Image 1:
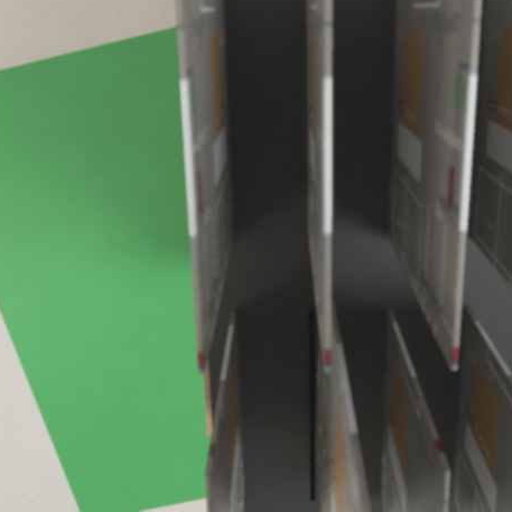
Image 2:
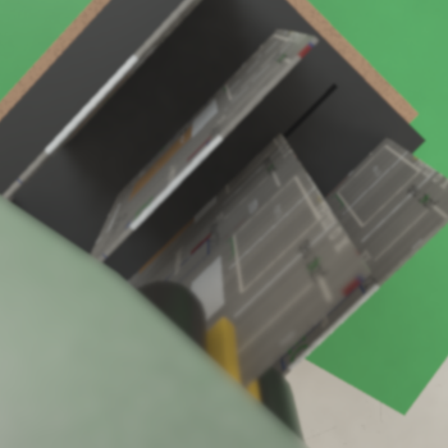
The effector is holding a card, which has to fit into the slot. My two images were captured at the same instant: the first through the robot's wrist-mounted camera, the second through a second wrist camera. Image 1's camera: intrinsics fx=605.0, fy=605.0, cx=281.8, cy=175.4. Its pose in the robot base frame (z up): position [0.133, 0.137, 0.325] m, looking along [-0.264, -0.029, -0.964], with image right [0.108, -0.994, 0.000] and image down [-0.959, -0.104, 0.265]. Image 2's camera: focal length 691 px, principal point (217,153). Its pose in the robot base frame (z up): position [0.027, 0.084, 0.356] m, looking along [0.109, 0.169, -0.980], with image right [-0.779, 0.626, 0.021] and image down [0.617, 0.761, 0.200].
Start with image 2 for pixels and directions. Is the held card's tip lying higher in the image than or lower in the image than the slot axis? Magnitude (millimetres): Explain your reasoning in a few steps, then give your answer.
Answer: Tip at (198,214), slot at (253,168)
Gap along the axis ≈ 2.0 mm
Pushed straight in, it lands at (198,212)
Its miss has a component of 43.9 px toward the bottom of the picture
Scale that way ≈ 4.09 px/mm
Offset = 43.9 / 4.09 = 10.7 mm
Answer: Lower, 10.7 mm
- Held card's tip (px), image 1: (320,353)
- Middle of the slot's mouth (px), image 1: (312,409)
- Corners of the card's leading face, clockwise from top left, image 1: (320,251), (324,251), (320,445), (316,445)
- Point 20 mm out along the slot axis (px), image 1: (316,469)
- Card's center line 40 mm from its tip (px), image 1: (334,481)
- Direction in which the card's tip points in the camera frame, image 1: [0.00, -0.27, 0.96]
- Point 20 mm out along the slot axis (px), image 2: (260,189)
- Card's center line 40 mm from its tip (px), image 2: (197,278)
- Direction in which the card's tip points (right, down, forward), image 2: [-0.02, -0.20, 0.98]
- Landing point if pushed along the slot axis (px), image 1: (319,348)

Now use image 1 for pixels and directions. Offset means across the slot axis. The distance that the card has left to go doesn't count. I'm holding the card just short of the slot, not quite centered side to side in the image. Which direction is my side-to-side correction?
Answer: Leftward.

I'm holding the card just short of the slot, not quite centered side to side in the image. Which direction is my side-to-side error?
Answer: Rightward.
